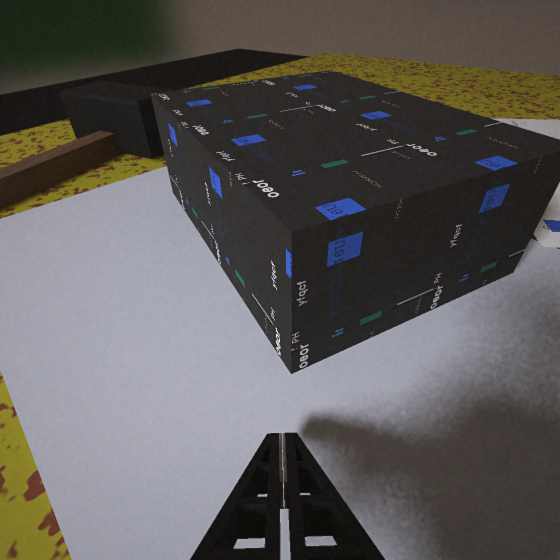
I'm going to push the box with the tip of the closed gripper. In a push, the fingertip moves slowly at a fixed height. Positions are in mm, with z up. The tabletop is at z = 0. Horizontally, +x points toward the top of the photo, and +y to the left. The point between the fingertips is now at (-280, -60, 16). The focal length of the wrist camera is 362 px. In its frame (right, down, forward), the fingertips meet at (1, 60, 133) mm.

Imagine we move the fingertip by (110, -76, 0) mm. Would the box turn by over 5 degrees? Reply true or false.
true

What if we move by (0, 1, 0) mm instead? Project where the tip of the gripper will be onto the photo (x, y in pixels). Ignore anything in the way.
(279, 443)

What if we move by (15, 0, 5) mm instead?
(281, 398)

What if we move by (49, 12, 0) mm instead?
(256, 341)

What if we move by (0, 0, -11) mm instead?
(282, 456)

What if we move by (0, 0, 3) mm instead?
(282, 439)

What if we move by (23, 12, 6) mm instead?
(251, 381)

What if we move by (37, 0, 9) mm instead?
(281, 348)

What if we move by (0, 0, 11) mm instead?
(281, 427)
